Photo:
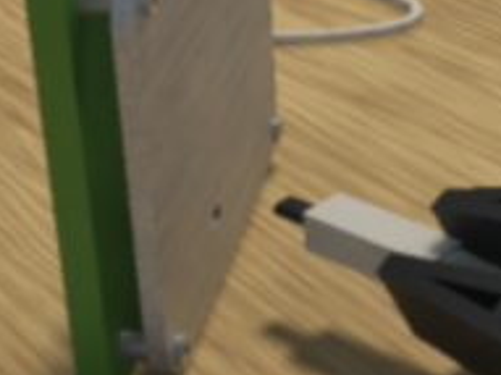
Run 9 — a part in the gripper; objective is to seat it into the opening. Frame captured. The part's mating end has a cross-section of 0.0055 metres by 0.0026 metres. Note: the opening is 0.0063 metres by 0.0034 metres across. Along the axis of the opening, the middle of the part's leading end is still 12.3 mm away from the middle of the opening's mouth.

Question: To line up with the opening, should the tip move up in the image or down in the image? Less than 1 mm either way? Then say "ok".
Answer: Down

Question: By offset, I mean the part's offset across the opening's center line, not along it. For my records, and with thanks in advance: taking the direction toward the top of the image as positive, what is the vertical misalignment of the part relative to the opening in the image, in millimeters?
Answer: +3 mm

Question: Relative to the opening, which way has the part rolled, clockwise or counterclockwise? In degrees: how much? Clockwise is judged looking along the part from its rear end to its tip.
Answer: Unclear from this view: somewhere between 5 degrees clockwise and 34 degrees counterclockwise. A closer look or another angle would help.

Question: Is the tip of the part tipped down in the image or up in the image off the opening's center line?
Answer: Up

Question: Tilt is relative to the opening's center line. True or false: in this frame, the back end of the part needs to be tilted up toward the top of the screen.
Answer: True

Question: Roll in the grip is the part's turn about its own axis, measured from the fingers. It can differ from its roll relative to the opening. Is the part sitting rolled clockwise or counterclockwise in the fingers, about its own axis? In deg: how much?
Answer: Hard to tell from this view: somewhere between 44 degrees clockwise and 5 degrees clockwise. I'd look again from closer, or from another side.

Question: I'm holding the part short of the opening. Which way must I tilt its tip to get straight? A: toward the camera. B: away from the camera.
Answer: A

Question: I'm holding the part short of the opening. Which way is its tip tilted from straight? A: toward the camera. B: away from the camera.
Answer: B

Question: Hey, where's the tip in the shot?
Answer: [282, 205]

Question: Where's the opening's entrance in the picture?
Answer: [216, 216]

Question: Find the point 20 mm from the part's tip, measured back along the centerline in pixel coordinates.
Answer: [371, 241]

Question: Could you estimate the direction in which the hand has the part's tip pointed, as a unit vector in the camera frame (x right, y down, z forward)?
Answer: [-0.72, -0.29, 0.63]

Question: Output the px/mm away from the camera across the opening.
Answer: 1.3

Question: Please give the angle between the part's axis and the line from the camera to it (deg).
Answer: 53 degrees

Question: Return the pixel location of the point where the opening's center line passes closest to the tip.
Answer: [284, 219]

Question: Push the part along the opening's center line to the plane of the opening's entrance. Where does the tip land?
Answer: [214, 201]
